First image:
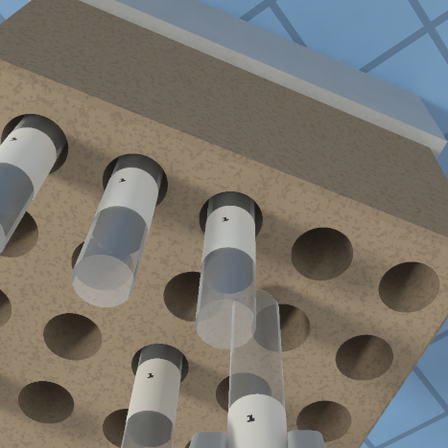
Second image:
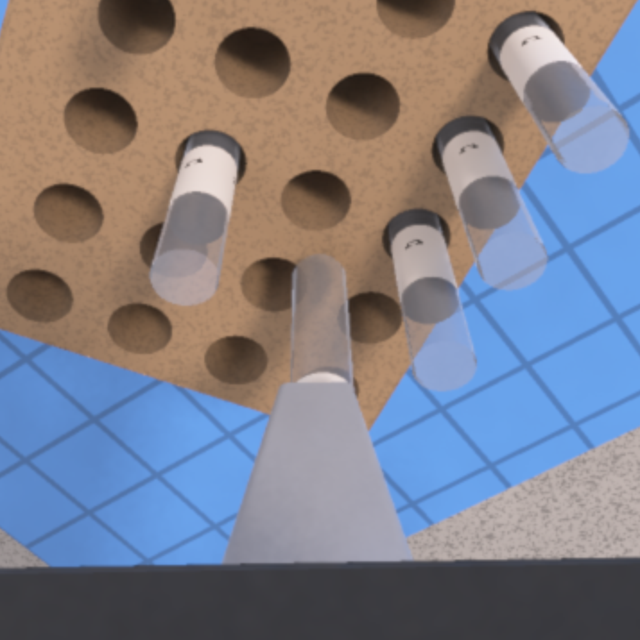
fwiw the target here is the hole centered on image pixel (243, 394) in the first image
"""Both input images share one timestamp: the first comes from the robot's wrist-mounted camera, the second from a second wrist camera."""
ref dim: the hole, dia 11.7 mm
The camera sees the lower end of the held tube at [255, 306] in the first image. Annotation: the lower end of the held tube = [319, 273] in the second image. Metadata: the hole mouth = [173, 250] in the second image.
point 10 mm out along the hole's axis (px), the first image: [243, 430]
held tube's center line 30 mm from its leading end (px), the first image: [257, 422]
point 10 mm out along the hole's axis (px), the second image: [164, 285]
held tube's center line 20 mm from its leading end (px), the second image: [321, 354]
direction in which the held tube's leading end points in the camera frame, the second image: [0.00, -0.44, 0.90]
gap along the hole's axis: 4 mm
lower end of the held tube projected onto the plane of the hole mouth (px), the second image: [318, 260]
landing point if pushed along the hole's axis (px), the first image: [255, 295]
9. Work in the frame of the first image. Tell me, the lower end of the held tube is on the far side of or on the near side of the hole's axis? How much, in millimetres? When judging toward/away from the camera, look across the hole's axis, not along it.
near side, 25 mm
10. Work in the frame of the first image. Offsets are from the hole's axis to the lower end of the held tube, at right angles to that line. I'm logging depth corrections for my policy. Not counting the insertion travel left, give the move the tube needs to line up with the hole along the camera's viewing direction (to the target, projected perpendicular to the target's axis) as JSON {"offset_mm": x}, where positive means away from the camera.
{"offset_mm": 25}
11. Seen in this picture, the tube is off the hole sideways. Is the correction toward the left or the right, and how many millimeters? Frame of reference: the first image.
Toward the left, 2 mm
